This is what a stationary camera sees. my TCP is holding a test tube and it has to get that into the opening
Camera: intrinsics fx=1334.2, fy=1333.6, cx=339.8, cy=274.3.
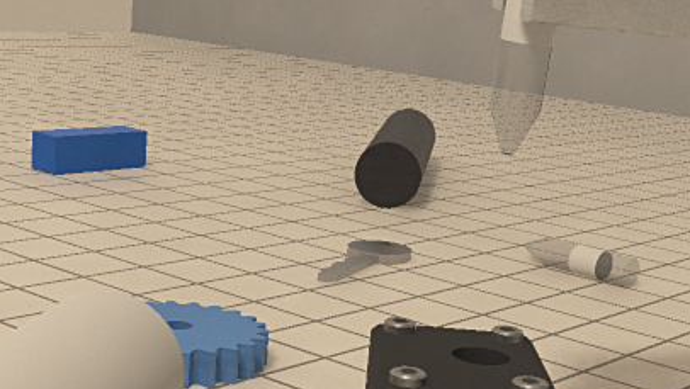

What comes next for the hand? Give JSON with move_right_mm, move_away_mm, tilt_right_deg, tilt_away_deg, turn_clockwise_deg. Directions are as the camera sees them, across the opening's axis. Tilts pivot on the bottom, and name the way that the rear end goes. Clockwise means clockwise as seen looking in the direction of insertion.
{"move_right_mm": -0.5, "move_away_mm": -0.3, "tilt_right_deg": -3, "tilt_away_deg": 1, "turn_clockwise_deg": 0}
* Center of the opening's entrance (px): (481, 356)
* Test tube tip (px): (507, 153)
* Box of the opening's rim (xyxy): [451, 347, 510, 365]
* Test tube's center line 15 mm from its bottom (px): (521, 70)
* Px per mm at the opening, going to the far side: 1.5
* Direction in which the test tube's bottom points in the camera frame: [-0.14, 0.96, 0.26]
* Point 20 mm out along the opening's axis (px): (493, 250)
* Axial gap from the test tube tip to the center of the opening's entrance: 37.8 mm
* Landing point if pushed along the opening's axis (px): (484, 355)
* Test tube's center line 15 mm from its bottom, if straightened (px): (516, 69)
